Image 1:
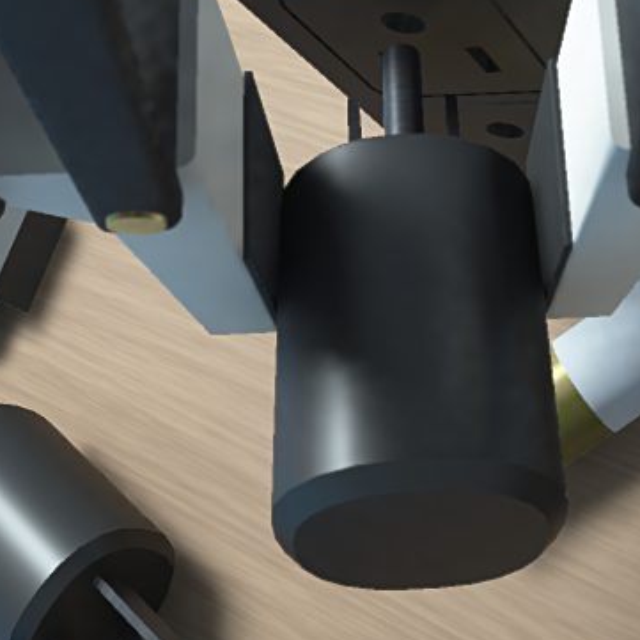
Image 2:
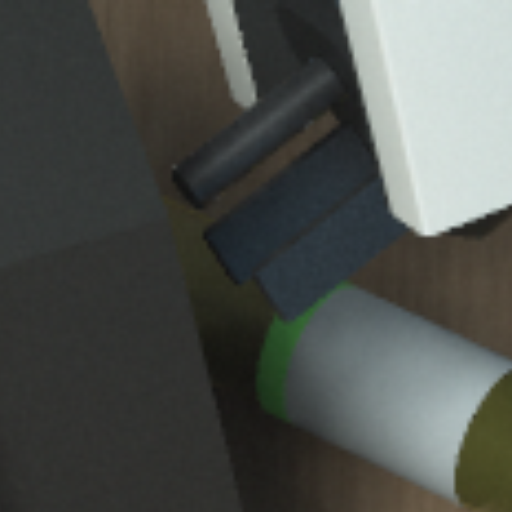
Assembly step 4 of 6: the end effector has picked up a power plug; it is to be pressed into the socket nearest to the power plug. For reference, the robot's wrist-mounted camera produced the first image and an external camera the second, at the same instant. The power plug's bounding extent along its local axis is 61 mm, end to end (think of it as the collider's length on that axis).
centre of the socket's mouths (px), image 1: (423, 44)
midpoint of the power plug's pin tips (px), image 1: (401, 84)
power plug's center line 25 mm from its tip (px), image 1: (408, 244)
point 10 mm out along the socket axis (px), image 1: (410, 115)
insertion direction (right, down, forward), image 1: [0.15, -0.93, 0.34]
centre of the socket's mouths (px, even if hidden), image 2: (155, 231)
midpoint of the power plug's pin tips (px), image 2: (215, 239)
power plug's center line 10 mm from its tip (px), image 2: (295, 176)
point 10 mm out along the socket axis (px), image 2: (254, 201)
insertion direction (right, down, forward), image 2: [-0.94, 0.31, -0.13]
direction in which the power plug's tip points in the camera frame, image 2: [-0.77, 0.63, -0.12]
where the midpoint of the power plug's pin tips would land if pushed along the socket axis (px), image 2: (163, 255)
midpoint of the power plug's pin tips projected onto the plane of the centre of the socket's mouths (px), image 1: (408, 48)
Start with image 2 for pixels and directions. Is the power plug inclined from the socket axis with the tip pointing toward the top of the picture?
no
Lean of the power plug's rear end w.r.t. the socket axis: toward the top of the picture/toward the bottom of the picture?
up
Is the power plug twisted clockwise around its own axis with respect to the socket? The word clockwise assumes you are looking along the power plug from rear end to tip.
yes
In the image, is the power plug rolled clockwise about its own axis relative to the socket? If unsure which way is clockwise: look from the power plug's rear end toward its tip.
yes
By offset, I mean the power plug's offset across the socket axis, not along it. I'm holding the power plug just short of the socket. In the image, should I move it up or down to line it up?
up
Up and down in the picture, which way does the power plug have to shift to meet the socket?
Up
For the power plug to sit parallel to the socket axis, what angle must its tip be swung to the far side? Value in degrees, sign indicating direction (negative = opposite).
4
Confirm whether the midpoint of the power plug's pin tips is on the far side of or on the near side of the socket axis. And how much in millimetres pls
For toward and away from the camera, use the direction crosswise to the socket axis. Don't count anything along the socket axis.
1.1 mm to the near side
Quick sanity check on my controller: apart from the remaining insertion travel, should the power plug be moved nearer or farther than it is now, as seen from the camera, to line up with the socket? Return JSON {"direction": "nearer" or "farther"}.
{"direction": "farther"}
